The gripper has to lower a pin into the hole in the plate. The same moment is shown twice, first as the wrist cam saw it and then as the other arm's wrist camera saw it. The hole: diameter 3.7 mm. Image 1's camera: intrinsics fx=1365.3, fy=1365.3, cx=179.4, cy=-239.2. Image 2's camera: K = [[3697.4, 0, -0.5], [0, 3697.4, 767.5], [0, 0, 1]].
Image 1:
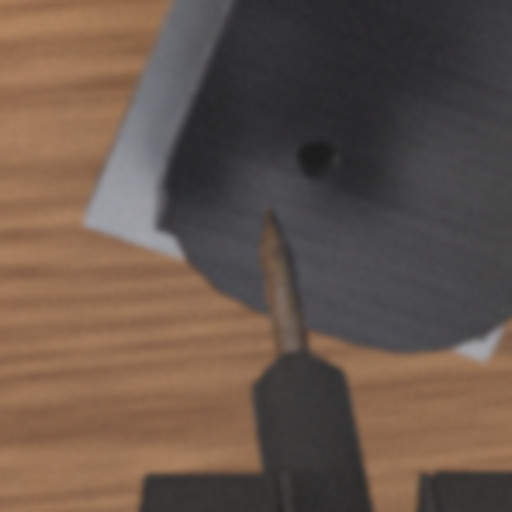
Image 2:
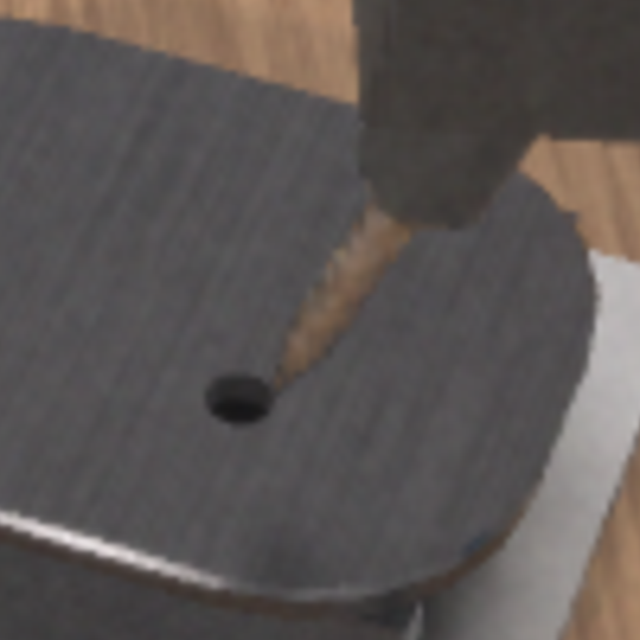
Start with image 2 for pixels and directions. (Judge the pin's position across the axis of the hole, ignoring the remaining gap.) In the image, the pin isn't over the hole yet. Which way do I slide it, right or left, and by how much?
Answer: Left, 1.7 mm
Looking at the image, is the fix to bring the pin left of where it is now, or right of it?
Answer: The fix is to bring it left.
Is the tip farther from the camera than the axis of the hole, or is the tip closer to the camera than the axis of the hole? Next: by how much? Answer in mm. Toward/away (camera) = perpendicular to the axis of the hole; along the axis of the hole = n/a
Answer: closer, 4.4 mm
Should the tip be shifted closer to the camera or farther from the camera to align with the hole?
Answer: farther
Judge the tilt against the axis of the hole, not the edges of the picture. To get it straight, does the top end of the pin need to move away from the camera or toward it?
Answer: Toward
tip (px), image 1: (268, 207)
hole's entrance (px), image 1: (317, 159)
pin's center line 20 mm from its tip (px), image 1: (310, 453)
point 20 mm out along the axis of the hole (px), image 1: (345, 306)
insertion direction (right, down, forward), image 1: [0.00, -0.24, 0.97]
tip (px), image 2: (272, 393)
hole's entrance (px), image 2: (239, 398)
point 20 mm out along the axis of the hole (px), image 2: (265, 115)
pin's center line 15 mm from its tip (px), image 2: (418, 176)
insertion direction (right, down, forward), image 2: [-0.01, 0.60, 0.80]
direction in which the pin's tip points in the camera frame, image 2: [-0.41, 0.62, 0.67]
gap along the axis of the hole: 5.4 mm
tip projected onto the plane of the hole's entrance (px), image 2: (265, 464)
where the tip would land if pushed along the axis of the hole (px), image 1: (264, 172)
